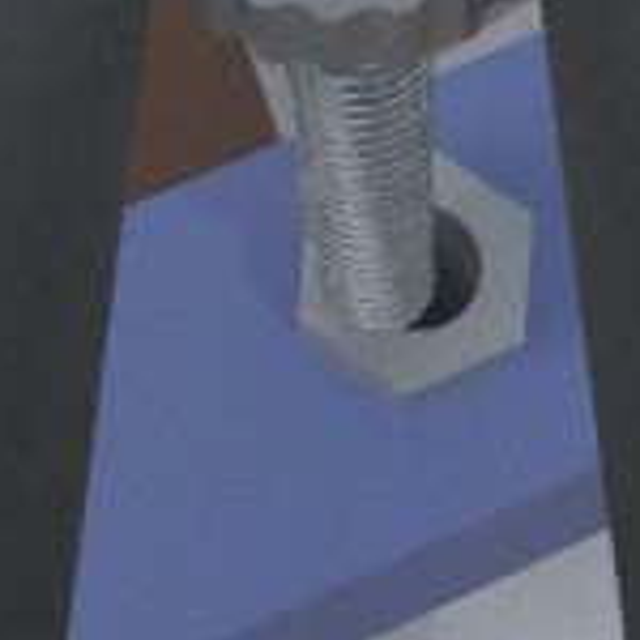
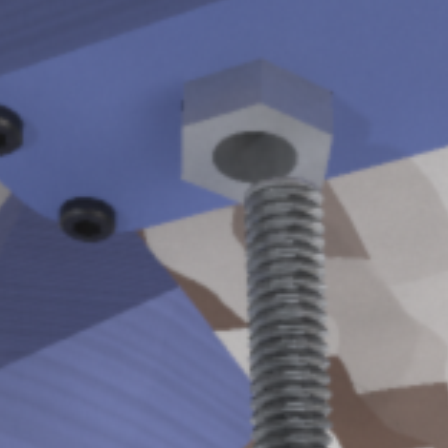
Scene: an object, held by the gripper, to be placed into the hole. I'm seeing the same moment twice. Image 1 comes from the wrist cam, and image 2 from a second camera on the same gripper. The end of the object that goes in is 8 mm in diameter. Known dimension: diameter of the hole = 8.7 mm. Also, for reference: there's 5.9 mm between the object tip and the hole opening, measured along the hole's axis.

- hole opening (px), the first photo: x=416, y=266
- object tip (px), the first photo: x=373, y=279
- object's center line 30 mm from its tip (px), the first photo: x=358, y=56
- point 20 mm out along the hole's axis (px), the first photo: x=425, y=175
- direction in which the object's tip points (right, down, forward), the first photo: [0.04, 0.53, 0.85]
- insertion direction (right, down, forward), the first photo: [0.01, 0.41, 0.91]
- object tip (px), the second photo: x=283, y=193
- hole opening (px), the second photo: x=255, y=158
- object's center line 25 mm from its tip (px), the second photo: x=291, y=438
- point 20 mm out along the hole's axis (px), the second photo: x=253, y=334
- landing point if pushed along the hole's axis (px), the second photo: x=283, y=143
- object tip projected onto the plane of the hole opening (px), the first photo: x=372, y=302
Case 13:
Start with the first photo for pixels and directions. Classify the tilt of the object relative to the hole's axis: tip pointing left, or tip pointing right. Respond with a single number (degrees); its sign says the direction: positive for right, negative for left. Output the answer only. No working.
2.6
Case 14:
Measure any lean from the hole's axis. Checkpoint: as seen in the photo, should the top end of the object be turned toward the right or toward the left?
right
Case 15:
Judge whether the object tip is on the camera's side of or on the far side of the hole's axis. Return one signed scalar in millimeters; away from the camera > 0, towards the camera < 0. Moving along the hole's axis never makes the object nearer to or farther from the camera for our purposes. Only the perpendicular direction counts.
-2.6
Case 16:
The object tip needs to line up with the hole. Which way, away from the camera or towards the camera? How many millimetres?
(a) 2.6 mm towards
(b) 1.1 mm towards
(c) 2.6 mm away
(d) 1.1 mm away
c
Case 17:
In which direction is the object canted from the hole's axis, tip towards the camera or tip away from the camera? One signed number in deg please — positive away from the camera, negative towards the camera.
-7.8
